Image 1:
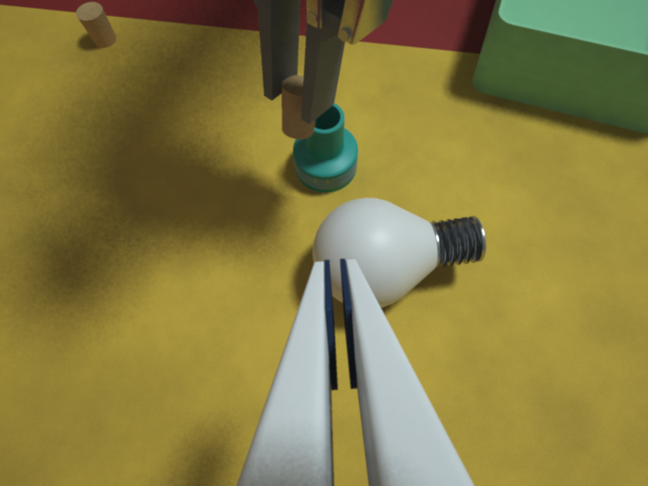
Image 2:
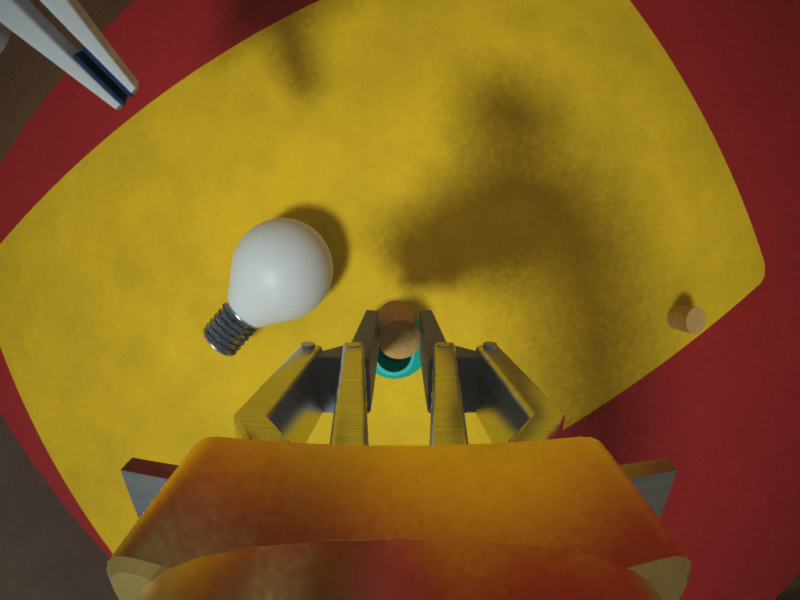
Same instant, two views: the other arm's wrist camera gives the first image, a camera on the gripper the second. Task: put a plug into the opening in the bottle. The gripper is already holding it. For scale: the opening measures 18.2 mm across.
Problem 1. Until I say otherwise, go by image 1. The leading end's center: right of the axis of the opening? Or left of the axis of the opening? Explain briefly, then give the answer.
Leading end at [297, 129], opening at [324, 116]
Gap along the axis ≈ 9.6 mm
Pushed straight in, it lands at [299, 140]
Its miss has a component of 26.8 px left
Scale that way ≈ 1.8 px/mm
Offset = 26.8 / 1.8 = 14.9 mm
So: Left
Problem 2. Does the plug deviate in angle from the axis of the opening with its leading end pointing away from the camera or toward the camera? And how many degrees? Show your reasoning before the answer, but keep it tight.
Leading end at [297, 129]
20 mm back along its center line: [300, 95]
If it were straight, that would be at [294, 103]
The difference has a component of 9.0 px away from the camera
At about 1.59 px/mm, that's 9.0 / 1.59 = 5.7 mm
Its tail end leans asin(5.7 / 20) = 17° that way, so its leading end points toward the camera
So: Toward, 17 degrees
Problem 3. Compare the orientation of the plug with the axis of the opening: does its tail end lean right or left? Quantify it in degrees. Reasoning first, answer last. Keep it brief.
Leading end at [297, 129]
20 mm back along its center line: [300, 95]
If it were straight, that would be at [294, 103]
The difference has a component of 5.9 px right
At about 2.02 px/mm, that's 5.9 / 2.02 = 2.9 mm
Its tail end leans asin(2.9 / 20) = 8° that way, so its leading end points left
So: Right, 8 degrees
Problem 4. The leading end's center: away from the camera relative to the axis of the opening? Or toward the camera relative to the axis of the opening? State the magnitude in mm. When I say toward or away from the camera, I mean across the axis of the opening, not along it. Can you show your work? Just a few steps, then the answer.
Leading end at [297, 129], opening at [324, 116]
Gap along the axis ≈ 9.6 mm
Pushed straight in, it lands at [299, 140]
Its miss has a component of 22.0 px toward the camera
Scale that way ≈ 1.46 px/mm
Offset = 22.0 / 1.46 = 15.1 mm
So: Toward, 15.1 mm
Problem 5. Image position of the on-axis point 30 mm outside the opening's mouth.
[323, 77]
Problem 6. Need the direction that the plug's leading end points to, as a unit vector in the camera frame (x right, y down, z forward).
[-0.10, 0.65, 0.75]
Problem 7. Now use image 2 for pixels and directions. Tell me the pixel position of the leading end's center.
[395, 316]
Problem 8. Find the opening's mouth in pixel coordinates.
[393, 355]
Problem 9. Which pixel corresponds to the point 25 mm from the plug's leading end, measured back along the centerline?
[399, 339]
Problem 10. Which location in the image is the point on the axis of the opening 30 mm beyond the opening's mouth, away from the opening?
[393, 367]
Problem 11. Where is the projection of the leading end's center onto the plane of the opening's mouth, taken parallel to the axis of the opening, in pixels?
[395, 314]
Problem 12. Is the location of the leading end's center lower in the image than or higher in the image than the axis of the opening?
Higher
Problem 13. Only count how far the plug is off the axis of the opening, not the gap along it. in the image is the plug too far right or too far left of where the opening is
too far right
